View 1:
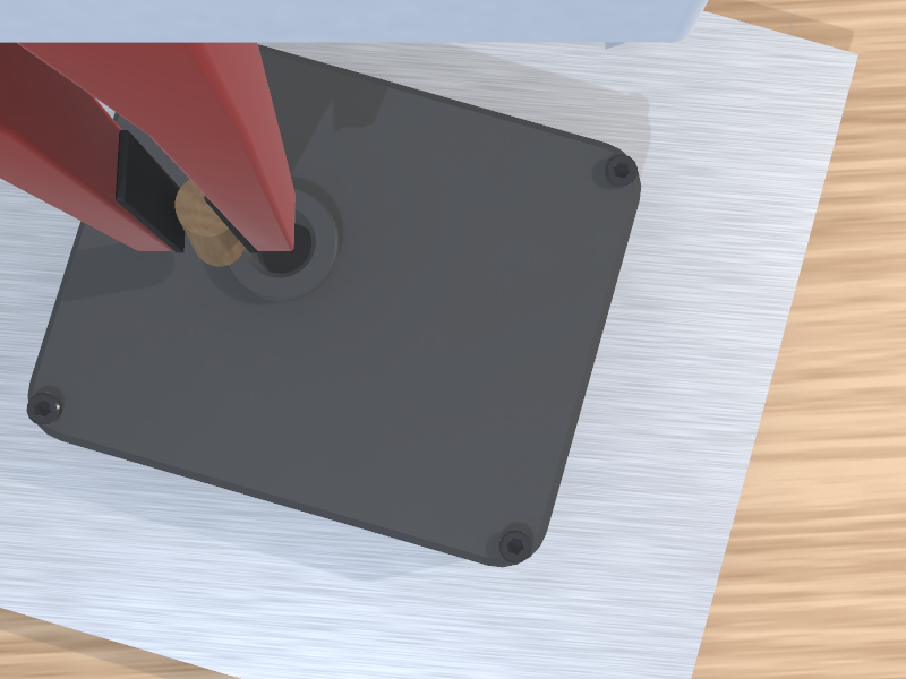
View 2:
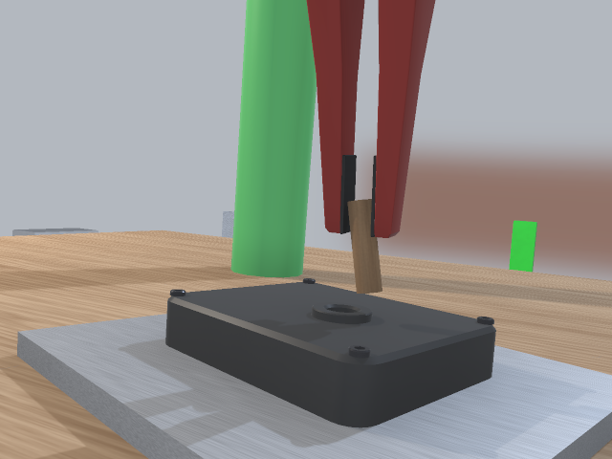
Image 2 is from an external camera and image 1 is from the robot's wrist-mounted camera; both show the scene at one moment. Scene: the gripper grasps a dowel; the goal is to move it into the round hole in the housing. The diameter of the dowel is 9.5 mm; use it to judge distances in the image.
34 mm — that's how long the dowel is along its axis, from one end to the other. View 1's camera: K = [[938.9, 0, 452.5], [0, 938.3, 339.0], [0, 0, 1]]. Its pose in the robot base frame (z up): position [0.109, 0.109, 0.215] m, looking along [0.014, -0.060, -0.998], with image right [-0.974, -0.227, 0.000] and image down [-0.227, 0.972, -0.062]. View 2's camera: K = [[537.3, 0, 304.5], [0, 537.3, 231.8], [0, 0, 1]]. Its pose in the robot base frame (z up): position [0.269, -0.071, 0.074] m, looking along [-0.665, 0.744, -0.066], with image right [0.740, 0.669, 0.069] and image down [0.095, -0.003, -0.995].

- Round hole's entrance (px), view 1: [279, 241]
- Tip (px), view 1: [219, 241]
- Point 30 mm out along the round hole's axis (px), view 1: [245, 211]
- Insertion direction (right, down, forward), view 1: [0.00, 0.06, 1.00]
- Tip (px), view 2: [369, 292]
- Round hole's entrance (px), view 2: [342, 308]
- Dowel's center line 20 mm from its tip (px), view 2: [364, 237]
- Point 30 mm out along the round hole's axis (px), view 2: [348, 228]
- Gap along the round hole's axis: 0.0074 m
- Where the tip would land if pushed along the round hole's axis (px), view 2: [367, 312]
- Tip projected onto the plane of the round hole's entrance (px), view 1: [228, 247]
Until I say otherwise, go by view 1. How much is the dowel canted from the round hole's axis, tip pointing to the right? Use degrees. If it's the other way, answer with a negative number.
-11
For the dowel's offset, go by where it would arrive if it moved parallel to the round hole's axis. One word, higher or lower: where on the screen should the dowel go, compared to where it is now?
higher
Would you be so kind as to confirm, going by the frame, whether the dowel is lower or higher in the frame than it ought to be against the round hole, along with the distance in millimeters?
Lower, 1.2 mm
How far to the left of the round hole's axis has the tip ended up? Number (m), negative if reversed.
0.0099
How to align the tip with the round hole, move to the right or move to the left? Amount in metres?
0.0099 m right
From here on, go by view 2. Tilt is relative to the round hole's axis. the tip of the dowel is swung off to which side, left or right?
right
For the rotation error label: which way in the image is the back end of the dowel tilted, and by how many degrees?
Left, 10°
